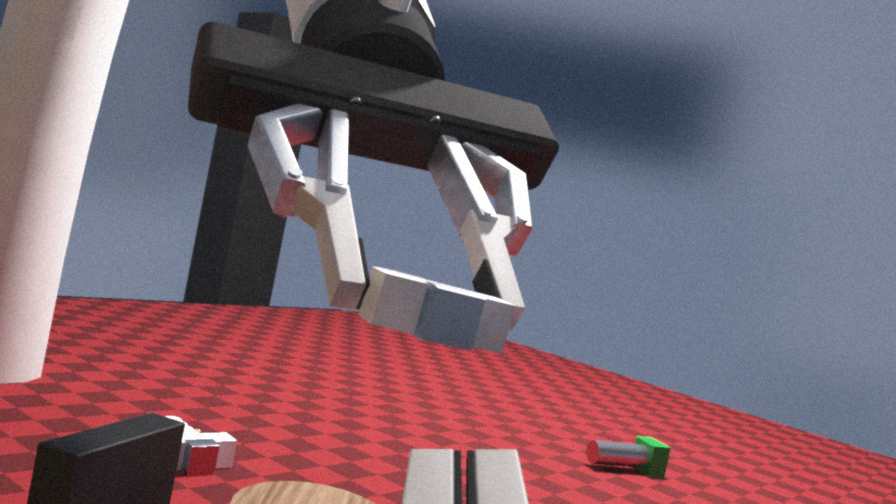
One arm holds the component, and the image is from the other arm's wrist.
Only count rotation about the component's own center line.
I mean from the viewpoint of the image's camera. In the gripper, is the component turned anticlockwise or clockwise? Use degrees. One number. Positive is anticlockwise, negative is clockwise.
-5.1
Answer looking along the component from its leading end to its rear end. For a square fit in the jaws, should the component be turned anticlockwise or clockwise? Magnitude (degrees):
anticlockwise, 5.1°
